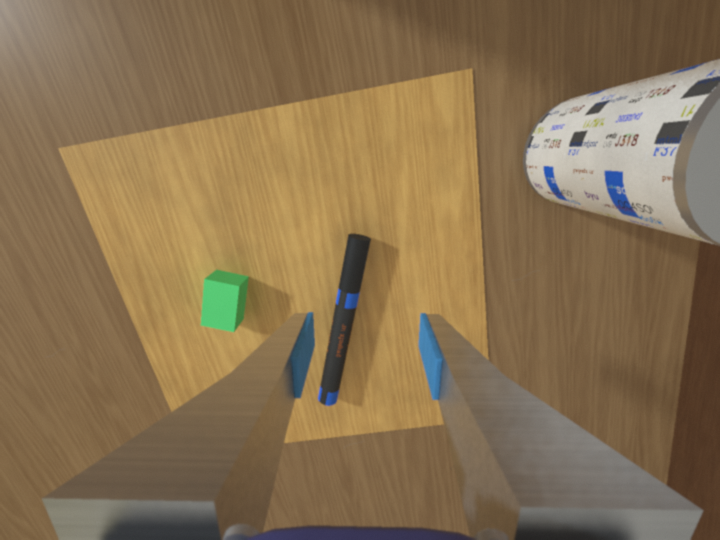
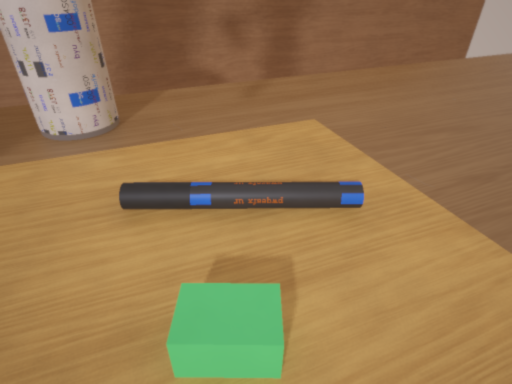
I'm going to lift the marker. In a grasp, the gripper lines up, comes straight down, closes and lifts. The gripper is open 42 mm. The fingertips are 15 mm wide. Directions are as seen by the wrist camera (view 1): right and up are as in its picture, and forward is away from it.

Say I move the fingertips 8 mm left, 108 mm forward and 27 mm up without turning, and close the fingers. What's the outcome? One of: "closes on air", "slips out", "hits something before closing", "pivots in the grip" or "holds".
holds
